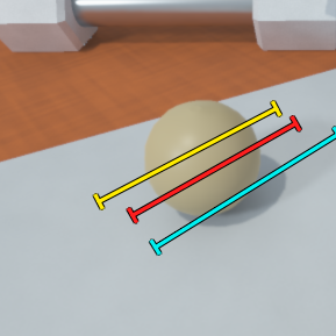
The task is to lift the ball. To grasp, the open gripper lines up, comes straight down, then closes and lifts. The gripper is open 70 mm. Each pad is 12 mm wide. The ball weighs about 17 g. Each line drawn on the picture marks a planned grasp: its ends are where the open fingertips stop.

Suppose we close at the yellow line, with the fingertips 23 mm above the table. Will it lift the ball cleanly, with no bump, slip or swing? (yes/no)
yes
